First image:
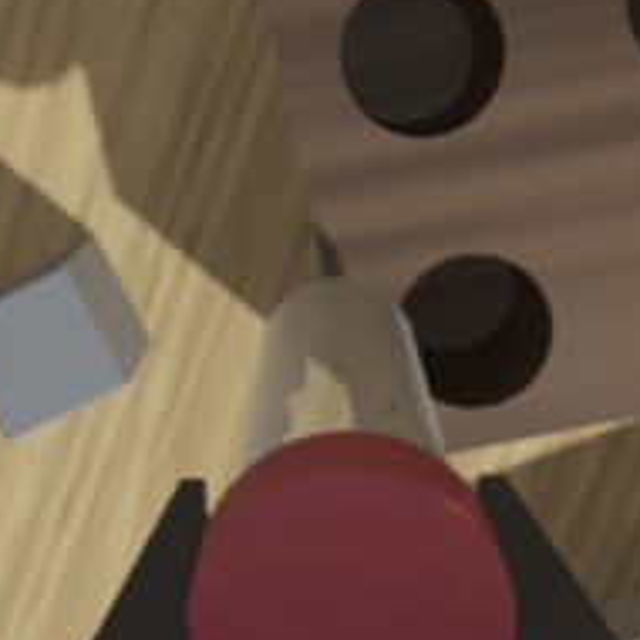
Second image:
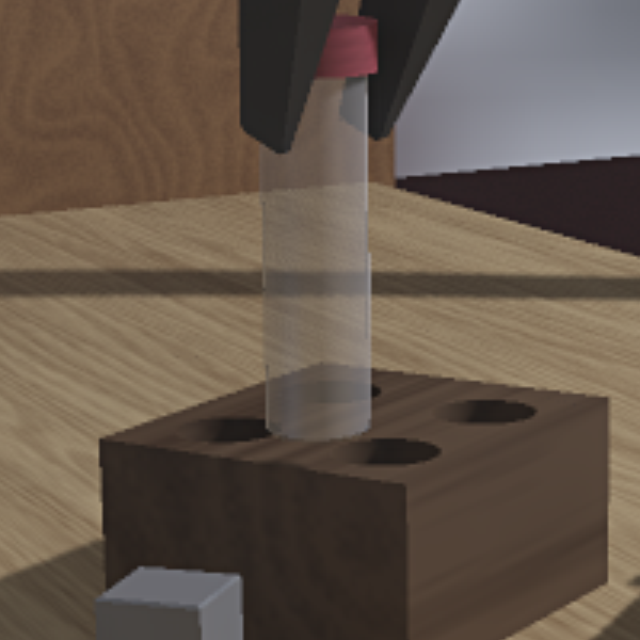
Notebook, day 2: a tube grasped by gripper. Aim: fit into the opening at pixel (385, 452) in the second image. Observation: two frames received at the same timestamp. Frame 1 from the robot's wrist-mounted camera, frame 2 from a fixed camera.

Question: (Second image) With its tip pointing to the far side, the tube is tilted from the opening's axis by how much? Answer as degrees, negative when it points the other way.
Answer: 1
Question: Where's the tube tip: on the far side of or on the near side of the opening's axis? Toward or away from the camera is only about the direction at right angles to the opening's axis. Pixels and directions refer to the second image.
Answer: Near side
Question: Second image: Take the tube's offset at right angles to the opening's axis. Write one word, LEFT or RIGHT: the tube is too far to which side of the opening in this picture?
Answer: LEFT
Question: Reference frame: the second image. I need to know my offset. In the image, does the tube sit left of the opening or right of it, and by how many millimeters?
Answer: Left of it, 14 mm
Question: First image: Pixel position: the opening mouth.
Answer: x=473, y=332
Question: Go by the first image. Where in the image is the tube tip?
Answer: x=337, y=350
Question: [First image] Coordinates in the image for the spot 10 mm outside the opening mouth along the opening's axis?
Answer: x=483, y=348
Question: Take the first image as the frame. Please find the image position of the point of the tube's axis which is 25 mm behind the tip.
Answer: x=340, y=404
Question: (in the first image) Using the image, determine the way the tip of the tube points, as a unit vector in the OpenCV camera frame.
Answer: [-0.01, -0.22, 0.97]
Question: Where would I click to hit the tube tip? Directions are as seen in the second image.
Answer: x=318, y=430
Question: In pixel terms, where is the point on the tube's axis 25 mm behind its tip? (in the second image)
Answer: x=316, y=308
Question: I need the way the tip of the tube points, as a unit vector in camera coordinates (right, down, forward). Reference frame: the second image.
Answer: [0.02, 0.96, 0.29]
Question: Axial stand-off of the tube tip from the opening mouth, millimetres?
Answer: 8 mm
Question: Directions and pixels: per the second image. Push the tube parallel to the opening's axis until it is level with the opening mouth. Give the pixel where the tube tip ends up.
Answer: x=318, y=471
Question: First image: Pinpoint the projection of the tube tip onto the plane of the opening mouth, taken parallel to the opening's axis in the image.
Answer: x=336, y=336
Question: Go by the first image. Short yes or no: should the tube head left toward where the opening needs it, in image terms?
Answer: No
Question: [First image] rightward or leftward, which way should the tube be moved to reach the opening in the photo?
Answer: rightward
